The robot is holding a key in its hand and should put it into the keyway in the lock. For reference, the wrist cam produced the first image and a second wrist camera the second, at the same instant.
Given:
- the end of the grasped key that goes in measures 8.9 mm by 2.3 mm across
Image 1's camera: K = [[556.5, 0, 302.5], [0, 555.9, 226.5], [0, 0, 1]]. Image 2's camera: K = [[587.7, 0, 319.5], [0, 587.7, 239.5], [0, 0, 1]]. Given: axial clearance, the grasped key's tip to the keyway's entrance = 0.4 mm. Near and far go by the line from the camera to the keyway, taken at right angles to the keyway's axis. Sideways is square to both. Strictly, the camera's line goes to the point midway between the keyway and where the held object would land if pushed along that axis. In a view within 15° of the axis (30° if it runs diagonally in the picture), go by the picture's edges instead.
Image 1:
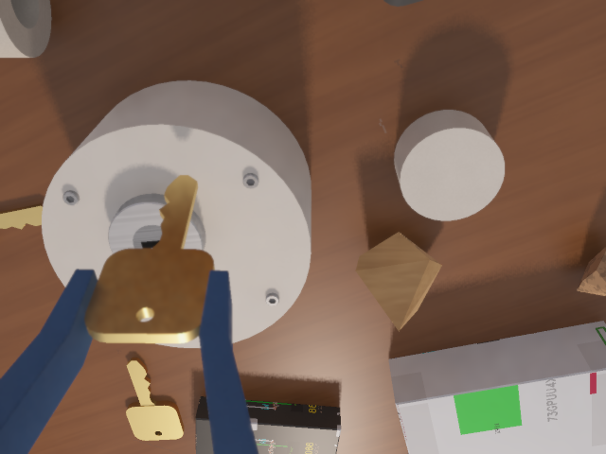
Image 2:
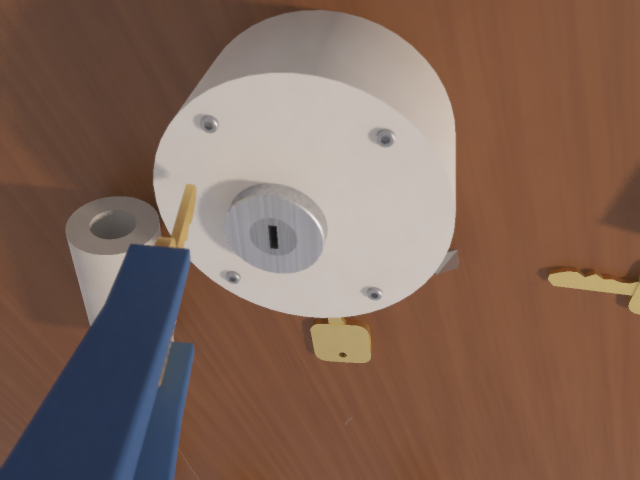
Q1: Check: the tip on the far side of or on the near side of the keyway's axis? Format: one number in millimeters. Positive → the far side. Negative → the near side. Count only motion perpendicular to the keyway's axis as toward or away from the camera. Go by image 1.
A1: -27.7
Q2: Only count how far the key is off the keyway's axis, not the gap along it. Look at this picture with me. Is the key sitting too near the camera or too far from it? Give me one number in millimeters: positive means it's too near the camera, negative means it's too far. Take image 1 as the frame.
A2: +27.7 mm
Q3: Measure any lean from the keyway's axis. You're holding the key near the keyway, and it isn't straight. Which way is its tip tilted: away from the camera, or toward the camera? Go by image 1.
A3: toward
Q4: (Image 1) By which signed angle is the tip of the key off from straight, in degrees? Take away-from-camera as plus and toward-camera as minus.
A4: -8°
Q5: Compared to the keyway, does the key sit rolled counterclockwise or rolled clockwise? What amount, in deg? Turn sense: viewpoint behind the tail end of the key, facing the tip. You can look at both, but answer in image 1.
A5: Clockwise, 7 degrees
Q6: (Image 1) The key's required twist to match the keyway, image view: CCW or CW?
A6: CCW
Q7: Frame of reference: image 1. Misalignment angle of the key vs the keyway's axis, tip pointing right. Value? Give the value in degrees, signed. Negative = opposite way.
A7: -5
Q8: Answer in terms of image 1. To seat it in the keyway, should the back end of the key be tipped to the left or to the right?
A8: left
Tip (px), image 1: (184, 178)
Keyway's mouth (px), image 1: (155, 244)
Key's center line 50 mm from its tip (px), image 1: (151, 302)
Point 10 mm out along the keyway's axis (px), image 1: (147, 261)
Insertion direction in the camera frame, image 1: [0.02, -0.53, 0.85]
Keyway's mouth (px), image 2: (273, 237)
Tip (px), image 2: (192, 190)
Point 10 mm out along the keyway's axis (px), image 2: (265, 259)
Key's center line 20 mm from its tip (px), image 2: (180, 235)
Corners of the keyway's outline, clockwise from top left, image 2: (267, 224), (276, 225), (278, 249), (270, 248)
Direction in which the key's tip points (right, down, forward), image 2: [0.00, -0.66, 0.75]
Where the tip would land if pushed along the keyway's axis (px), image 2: (192, 189)
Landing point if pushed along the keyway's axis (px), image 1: (184, 177)
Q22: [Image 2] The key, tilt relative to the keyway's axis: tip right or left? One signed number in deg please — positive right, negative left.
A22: -9
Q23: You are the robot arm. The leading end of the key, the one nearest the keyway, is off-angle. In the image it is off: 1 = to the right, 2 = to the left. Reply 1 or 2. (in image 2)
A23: 2
